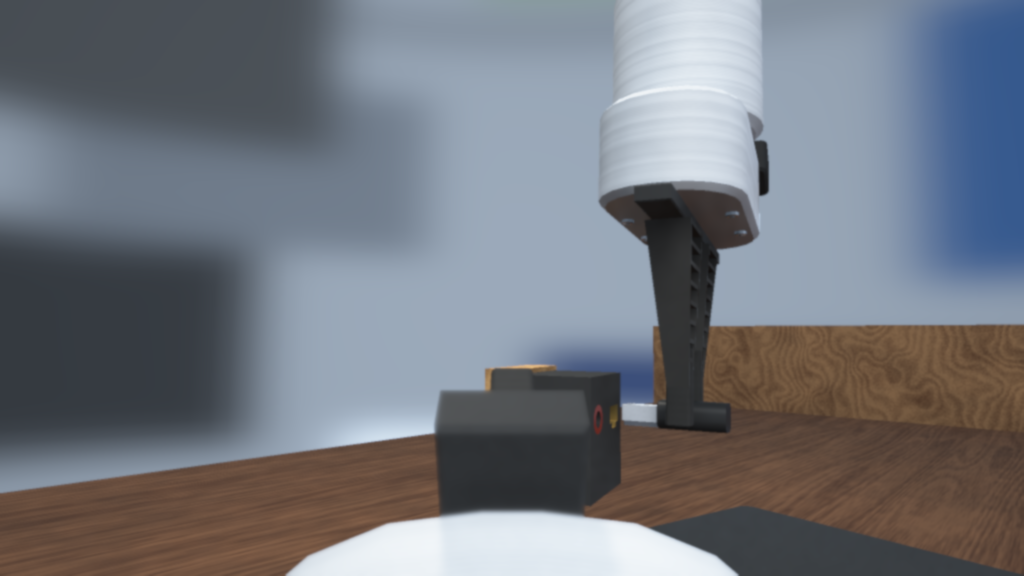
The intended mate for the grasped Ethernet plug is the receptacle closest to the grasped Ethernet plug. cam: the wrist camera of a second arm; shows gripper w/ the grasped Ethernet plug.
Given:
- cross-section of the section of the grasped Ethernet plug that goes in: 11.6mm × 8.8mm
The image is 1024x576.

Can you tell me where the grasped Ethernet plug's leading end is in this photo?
[625, 411]
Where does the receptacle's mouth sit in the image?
[613, 413]
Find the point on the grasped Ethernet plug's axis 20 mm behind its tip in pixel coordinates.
[672, 414]
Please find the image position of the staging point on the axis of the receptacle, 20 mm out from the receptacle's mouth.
[660, 416]
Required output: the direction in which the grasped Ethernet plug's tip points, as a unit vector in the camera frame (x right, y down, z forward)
[-0.90, 0.02, 0.44]
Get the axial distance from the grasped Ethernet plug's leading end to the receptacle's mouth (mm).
5.2
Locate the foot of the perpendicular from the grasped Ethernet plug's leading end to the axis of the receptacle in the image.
[625, 414]
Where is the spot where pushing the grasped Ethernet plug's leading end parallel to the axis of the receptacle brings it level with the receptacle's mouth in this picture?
[613, 410]
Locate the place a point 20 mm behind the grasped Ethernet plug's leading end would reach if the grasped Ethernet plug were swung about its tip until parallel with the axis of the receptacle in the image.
[672, 414]
